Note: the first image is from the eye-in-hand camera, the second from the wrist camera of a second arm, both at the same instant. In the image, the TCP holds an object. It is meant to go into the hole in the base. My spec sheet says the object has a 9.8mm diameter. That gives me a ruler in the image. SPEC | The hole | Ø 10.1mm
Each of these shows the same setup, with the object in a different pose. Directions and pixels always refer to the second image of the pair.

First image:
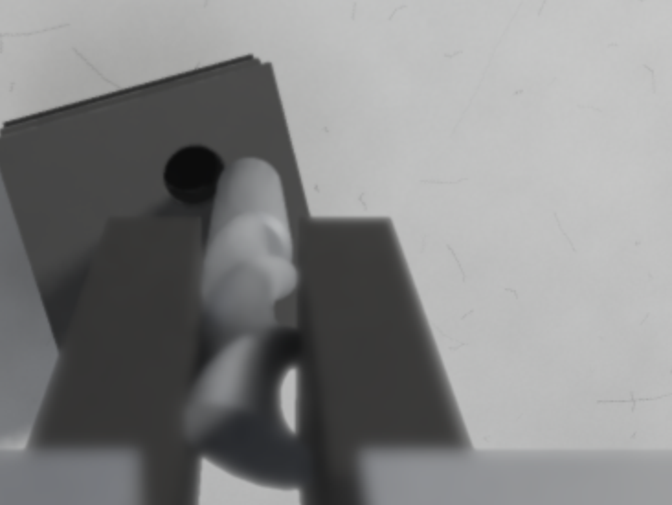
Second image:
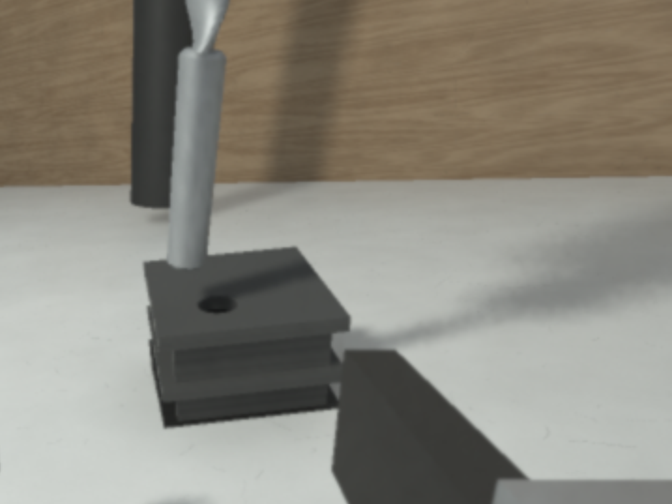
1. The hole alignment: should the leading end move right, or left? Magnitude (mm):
7.5 mm right
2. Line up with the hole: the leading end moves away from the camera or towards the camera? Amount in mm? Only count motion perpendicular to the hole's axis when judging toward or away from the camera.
1.3 mm towards
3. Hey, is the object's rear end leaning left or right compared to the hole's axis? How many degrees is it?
7° right
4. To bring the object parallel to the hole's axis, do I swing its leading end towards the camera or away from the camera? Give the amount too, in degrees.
1° towards
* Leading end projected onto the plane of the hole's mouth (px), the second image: [188, 302]

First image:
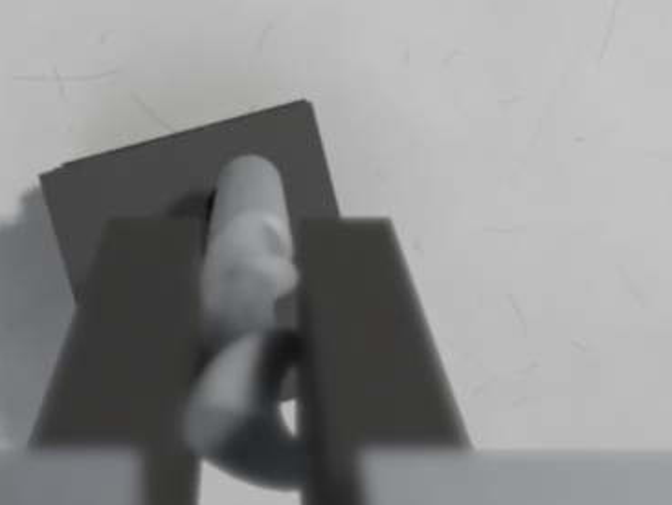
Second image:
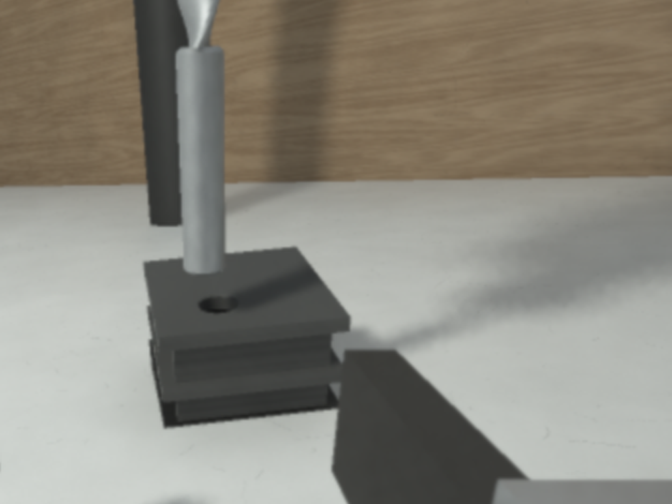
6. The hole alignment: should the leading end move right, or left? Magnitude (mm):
3.0 mm right
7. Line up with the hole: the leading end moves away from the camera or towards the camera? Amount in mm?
5.0 mm away
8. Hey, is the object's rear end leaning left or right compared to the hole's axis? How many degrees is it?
1° right
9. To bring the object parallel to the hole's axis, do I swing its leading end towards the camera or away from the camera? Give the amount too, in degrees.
5° away
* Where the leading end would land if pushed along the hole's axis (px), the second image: [206, 313]

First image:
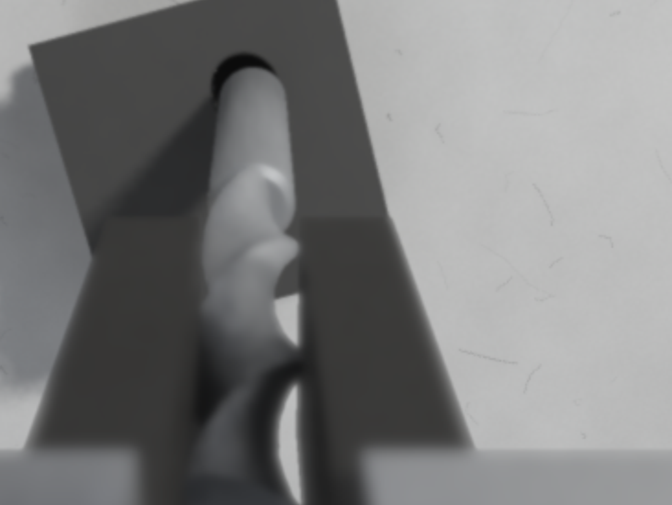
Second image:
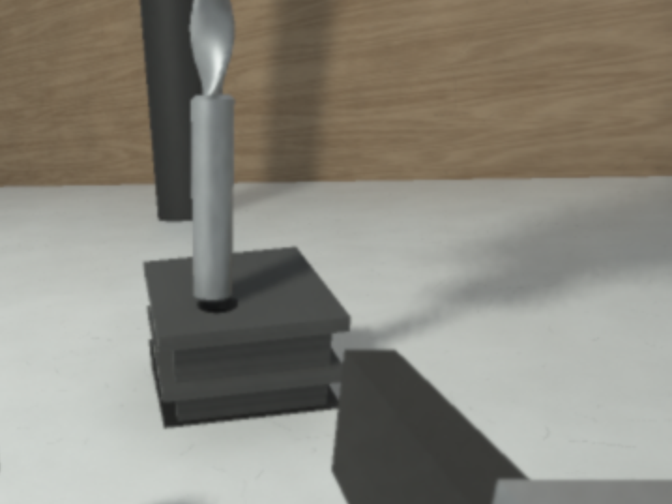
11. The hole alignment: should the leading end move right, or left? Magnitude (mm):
1.2 mm right
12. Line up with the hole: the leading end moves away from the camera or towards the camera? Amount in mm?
1.6 mm towards
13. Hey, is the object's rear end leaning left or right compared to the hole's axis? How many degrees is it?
1° right
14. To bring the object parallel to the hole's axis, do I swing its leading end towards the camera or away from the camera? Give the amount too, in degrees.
10° away
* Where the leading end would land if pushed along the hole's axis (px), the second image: [212, 301]

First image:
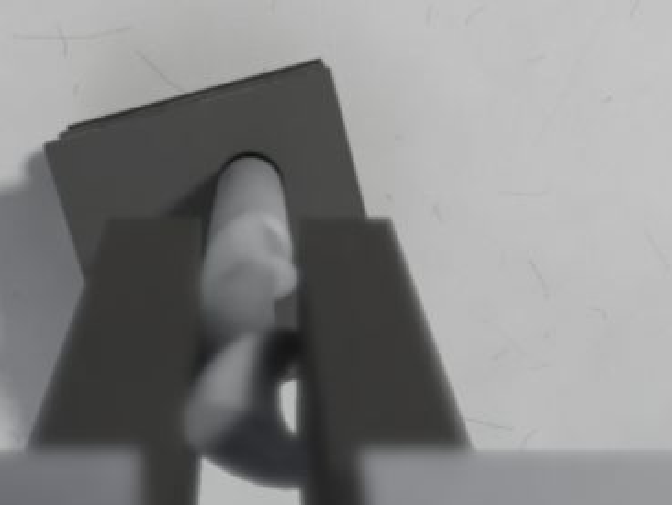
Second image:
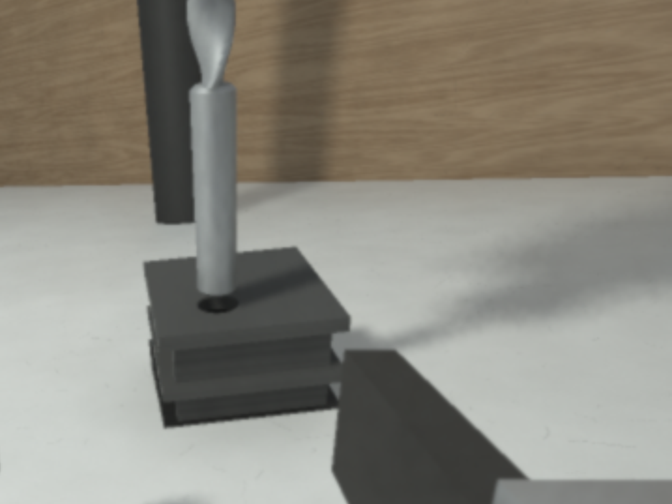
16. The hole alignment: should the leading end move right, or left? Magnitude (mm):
0.0 mm
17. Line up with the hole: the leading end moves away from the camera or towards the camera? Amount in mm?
0.0 mm
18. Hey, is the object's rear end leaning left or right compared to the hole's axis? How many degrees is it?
0°
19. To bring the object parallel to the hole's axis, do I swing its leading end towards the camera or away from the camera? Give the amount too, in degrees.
0°
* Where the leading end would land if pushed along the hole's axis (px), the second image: [217, 303]
